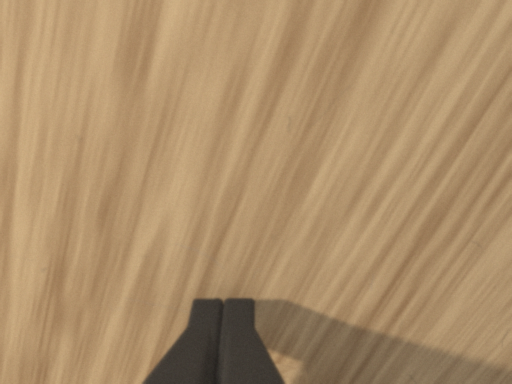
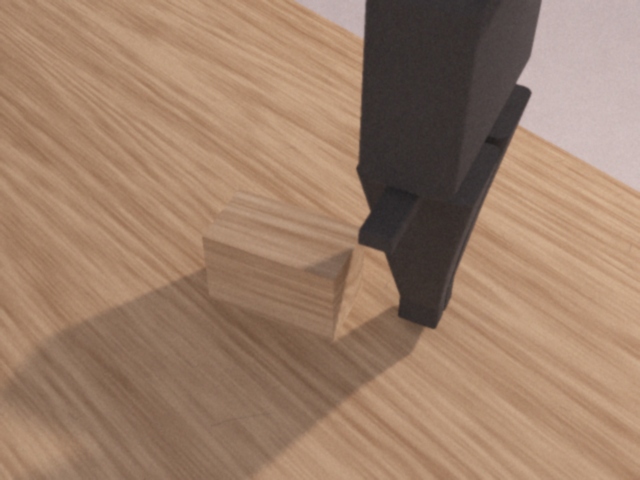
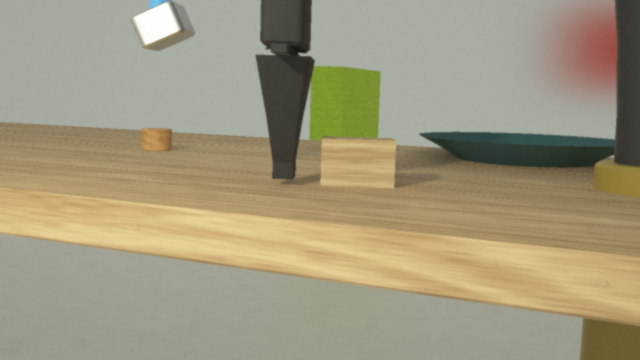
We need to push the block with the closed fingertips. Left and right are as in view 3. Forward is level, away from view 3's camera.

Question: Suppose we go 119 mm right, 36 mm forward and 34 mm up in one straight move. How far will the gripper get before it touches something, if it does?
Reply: About 19 mm
